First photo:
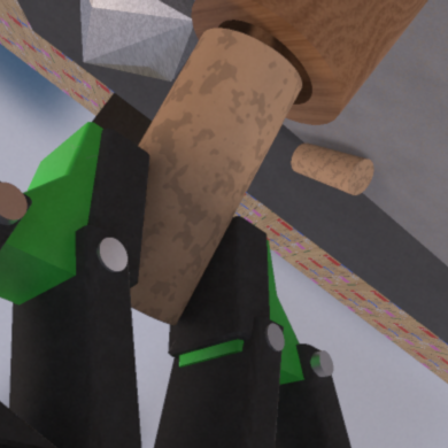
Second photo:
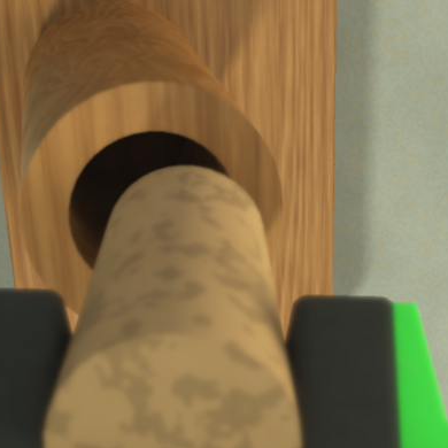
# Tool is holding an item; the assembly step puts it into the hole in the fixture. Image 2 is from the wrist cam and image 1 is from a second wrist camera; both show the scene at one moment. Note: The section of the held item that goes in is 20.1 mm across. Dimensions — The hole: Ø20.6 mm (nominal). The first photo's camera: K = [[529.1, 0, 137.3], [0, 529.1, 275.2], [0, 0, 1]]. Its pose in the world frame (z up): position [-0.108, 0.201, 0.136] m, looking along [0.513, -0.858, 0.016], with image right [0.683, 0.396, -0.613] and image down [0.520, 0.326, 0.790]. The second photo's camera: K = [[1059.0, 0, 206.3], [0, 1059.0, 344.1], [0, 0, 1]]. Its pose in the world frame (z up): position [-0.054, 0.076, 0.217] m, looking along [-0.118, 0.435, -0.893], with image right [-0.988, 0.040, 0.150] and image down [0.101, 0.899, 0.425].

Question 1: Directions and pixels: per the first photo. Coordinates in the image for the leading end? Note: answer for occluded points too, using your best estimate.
(250, 63)

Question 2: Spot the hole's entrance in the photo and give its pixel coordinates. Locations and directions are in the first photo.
(263, 64)

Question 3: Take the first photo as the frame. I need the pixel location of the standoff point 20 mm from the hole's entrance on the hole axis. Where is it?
(193, 154)

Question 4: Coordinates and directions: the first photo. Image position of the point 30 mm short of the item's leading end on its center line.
(164, 219)

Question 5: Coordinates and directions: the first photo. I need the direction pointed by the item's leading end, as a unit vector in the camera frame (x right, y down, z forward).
[0.48, -0.87, -0.07]

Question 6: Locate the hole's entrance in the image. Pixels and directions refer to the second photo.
(153, 214)

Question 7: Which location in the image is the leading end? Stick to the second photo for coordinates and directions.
(185, 241)

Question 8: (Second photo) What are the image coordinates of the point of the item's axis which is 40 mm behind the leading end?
(174, 416)

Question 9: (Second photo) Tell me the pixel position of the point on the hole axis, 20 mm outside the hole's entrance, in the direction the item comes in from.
(173, 275)

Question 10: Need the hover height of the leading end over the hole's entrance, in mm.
3 mm

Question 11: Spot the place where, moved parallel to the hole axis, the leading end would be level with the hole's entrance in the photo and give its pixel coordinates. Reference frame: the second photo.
(182, 233)

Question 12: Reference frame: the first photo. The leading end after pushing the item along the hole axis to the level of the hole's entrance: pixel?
(261, 49)

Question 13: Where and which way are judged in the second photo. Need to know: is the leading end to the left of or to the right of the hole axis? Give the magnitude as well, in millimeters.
right, 3 mm

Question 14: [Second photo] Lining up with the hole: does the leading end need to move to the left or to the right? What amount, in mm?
left, 3 mm

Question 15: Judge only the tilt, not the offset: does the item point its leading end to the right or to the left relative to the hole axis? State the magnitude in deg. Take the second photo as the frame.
right, 9 degrees

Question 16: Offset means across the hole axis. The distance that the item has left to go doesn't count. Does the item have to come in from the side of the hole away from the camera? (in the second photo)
Yes

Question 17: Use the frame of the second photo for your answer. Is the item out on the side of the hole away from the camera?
Yes
